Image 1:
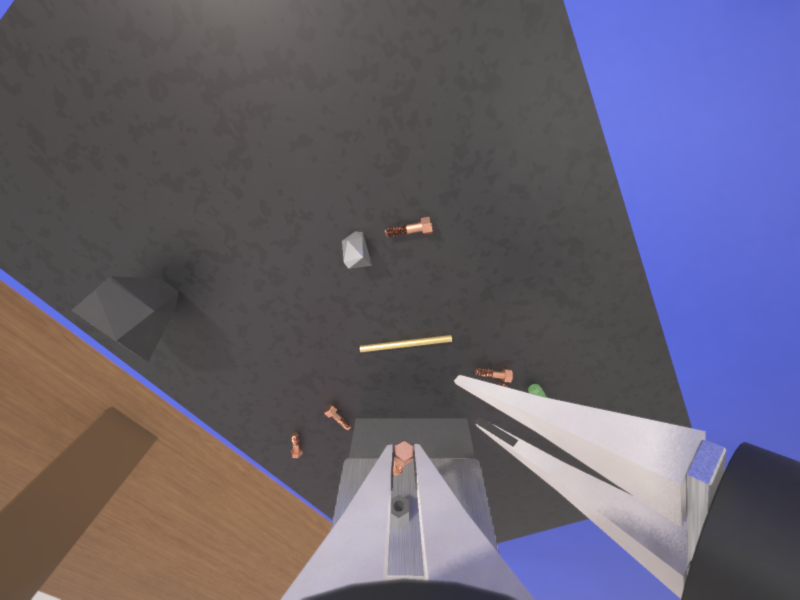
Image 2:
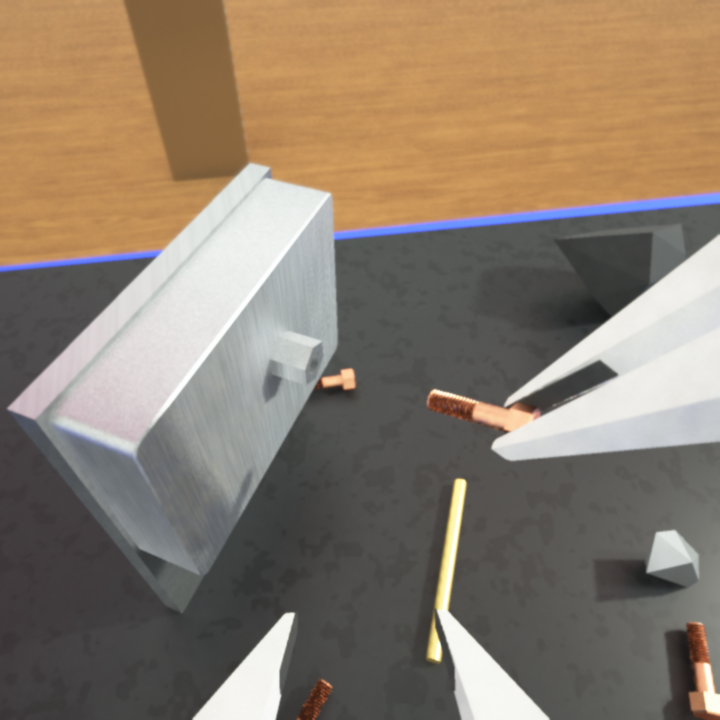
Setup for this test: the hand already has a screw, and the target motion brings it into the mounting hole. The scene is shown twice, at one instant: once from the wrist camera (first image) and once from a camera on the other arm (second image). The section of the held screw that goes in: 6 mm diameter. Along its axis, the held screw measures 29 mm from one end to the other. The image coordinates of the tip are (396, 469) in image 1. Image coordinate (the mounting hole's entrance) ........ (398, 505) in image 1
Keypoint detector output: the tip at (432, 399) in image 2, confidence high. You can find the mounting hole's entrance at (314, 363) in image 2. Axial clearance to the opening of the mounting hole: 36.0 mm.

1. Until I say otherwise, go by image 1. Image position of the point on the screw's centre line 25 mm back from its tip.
(403, 453)
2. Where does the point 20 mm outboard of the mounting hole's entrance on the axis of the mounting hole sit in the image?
(397, 486)
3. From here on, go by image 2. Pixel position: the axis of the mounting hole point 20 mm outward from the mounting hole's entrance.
(378, 383)
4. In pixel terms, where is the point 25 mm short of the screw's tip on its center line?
(518, 423)
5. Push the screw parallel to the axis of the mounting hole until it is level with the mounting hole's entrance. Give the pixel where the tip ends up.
(314, 362)
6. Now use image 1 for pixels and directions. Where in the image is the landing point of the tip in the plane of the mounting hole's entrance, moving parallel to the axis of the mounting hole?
(398, 506)
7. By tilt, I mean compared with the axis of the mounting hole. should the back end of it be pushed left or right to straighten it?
left
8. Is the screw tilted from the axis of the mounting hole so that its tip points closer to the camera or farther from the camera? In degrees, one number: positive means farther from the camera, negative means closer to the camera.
17
